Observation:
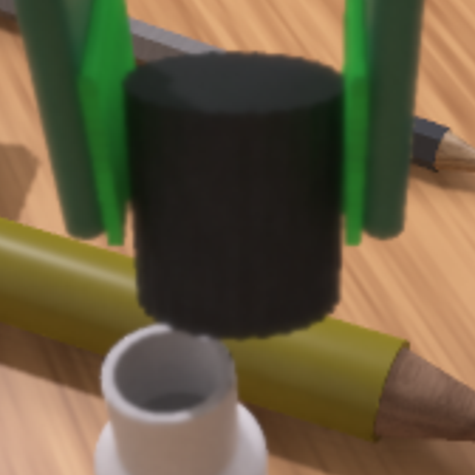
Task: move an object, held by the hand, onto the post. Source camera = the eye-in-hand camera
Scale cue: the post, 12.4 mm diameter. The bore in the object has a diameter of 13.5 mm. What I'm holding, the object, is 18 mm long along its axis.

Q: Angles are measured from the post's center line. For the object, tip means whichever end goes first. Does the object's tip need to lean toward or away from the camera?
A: It needs to lean away from the camera.
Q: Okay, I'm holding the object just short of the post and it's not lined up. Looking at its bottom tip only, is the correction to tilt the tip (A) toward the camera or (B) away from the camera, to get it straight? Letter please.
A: B
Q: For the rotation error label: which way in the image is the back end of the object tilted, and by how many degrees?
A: Right, 4°
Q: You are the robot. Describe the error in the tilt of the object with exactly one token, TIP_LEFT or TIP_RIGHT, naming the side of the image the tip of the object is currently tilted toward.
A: TIP_LEFT
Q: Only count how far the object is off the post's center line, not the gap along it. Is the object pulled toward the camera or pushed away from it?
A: pushed
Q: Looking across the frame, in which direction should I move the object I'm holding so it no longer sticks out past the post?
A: To the left.
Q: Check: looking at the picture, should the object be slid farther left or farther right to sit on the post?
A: Farther left
